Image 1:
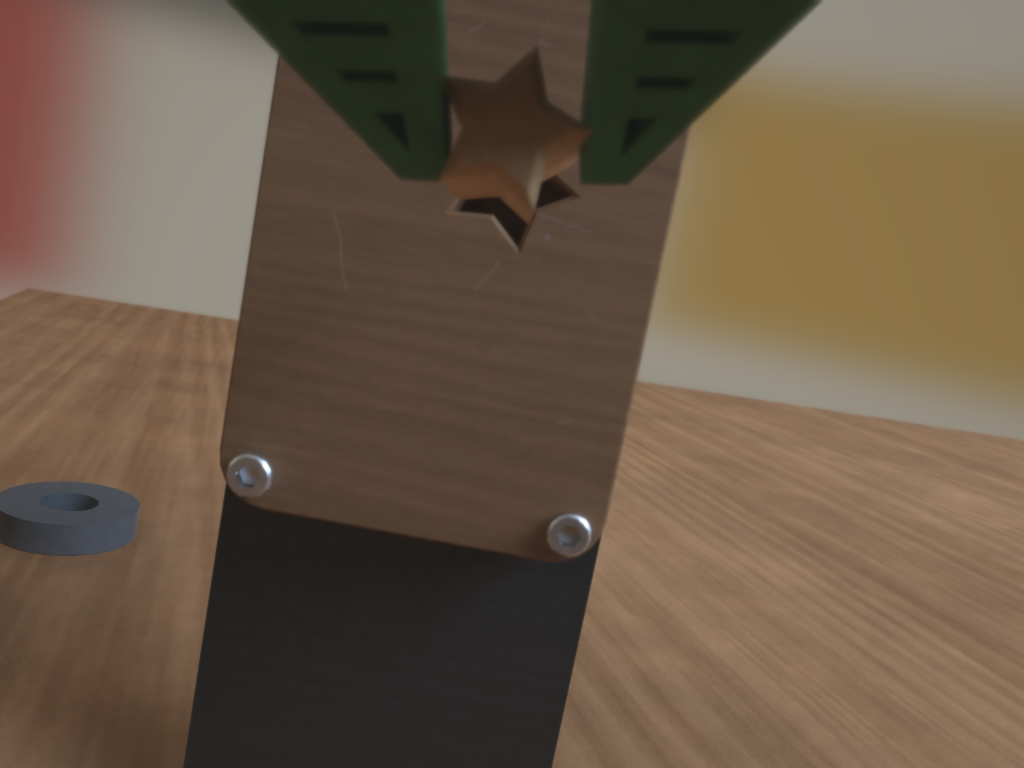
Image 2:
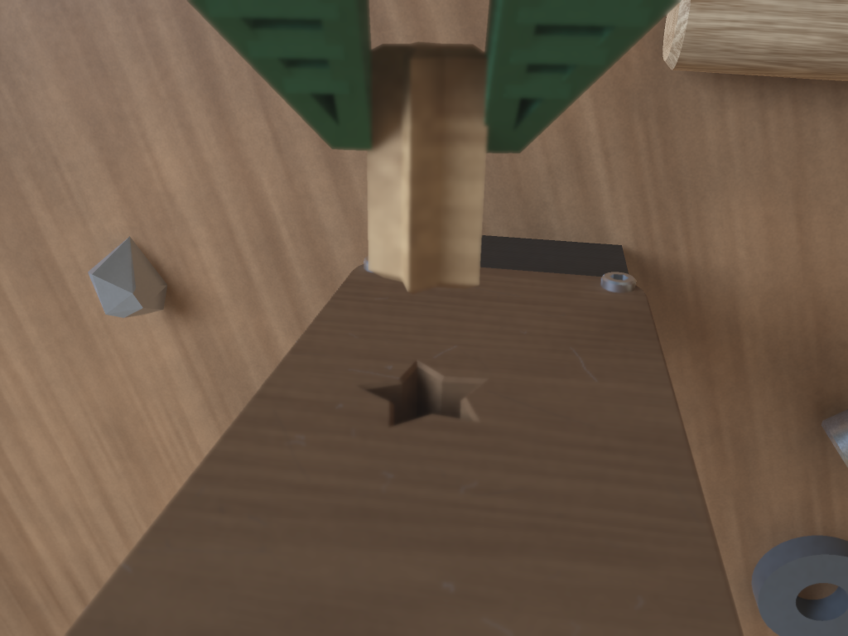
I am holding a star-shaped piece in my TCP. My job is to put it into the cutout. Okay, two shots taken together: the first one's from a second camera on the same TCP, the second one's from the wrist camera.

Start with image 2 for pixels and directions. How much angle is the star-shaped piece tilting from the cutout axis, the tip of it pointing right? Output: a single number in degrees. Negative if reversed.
0.0
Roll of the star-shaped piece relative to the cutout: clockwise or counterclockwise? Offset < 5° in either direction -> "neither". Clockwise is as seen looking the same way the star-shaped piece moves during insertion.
counterclockwise
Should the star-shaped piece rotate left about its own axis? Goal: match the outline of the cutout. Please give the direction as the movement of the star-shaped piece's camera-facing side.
yes
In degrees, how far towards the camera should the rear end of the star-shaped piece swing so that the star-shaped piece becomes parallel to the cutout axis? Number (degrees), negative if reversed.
-0.3
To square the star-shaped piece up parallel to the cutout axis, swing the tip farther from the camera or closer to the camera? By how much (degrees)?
closer, 0.3°
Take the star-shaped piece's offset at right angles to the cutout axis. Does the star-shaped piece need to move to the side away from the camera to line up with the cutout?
Yes
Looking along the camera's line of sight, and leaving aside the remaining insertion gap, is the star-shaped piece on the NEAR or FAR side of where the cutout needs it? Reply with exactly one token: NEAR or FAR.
NEAR
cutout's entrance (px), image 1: [509, 183]
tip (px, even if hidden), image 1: [510, 163]
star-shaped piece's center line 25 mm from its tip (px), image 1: [509, 134]
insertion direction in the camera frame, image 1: [0.00, -0.14, 0.99]
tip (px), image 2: [428, 278]
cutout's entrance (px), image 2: [426, 393]
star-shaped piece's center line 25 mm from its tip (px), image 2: [432, 82]
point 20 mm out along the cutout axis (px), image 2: [429, 262]
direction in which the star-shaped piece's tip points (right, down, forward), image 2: [-0.02, 0.91, 0.41]
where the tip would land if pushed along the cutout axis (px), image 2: [425, 396]
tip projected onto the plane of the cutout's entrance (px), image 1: [510, 176]
